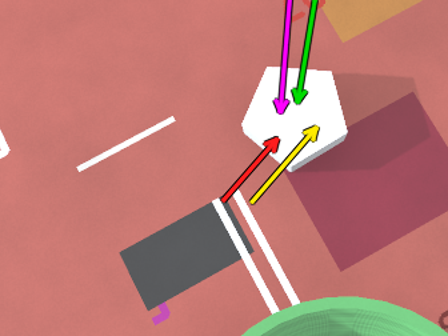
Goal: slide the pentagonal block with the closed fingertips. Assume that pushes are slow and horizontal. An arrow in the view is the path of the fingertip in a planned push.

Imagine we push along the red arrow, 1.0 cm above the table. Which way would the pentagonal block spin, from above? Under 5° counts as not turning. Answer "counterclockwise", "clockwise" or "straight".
straight
